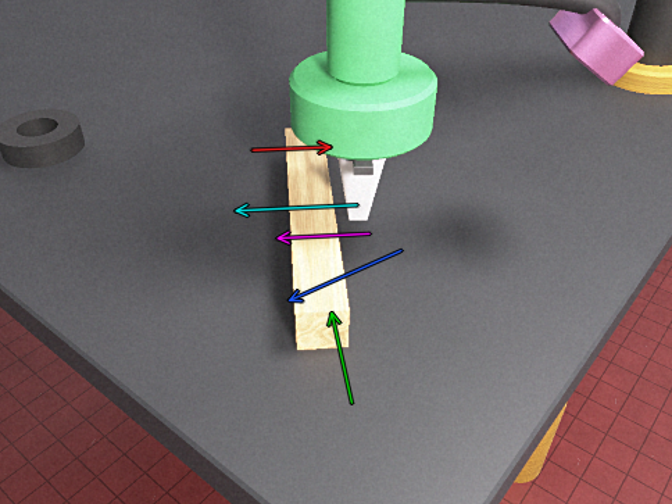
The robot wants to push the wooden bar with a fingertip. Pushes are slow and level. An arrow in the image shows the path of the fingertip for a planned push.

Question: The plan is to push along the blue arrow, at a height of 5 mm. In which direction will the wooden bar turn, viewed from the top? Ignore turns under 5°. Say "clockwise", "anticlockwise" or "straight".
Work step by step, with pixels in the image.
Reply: The push goes from (401, 250) to (289, 300).
In the image, it goes mostly left.
The center of mass is at (311, 220). Projected to the push's height, it's at (311, 230).
The push's line passes below the center of mass.
Pushing left, below the center of mass, turns it clockwise.
Answer: clockwise
